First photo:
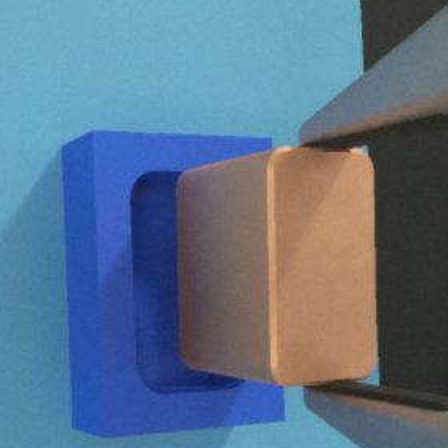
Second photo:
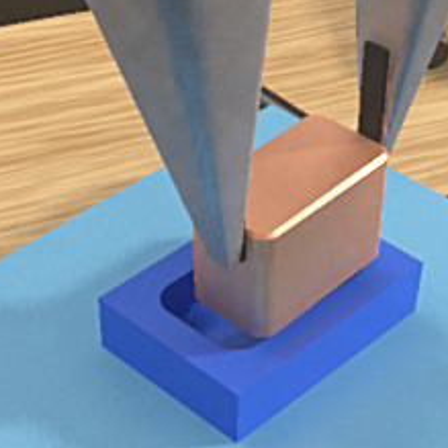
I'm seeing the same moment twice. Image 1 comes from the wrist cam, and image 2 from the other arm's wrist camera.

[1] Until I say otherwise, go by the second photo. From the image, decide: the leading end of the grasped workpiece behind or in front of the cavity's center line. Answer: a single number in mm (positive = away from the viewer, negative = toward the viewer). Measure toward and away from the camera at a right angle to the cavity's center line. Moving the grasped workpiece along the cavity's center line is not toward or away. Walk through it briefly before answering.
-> The second photo: leading end at [287, 274], cavity at [263, 279]
The first photo: leading end at [223, 268], cavity at [192, 281]
Let g be the gap along the axis, d the offset away from the second photo's camera, and s the offset to the right in the second photo
s ≈ 4.8 mm
In the second photo it looks 1.2 mm out along the axis: 0.77 g + 0.64 d - 0.01 s = 1.2
In the first photo it looks 5.5 mm out along the axis: 0.57 g - 0.5 d + 0.65 s = 5.5
Solving: g = 2.9 mm, d = -1.5 mm
So: -1.5

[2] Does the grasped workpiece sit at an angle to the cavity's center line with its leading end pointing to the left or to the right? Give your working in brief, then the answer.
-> Leading end at [287, 274]
20 mm back along its center line: [290, 193]
If it were straight, that would be at [293, 191]
The difference has a component of 3.5 px to the left
At about 5.41 px/mm, that's 3.5 / 5.41 = 0.6 mm
Its tail end leans asin(0.6 / 20) = 2° that way, so its leading end points to the right
So: Right

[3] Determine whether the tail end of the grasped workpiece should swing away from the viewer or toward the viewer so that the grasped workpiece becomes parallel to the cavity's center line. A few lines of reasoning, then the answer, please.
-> If it were straight, the grasped workpiece would be seen about 51° from end-on
It's seen about 49° from end-on
Its tail end leans 51 - 49 = 2° toward the viewer, so its leading end points away from the viewer
So: Away

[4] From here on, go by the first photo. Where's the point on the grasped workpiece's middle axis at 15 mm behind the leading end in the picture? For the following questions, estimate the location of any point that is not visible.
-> [280, 267]

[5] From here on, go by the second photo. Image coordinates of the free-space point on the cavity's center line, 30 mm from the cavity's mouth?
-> [269, 152]

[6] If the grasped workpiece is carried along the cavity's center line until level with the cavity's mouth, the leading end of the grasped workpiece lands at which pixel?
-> [287, 286]

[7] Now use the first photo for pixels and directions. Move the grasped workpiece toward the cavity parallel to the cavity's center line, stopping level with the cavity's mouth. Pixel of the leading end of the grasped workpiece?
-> [213, 269]

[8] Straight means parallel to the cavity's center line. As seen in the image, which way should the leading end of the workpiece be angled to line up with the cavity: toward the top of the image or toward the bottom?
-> bottom

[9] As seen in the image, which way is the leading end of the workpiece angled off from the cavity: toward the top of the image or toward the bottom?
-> top
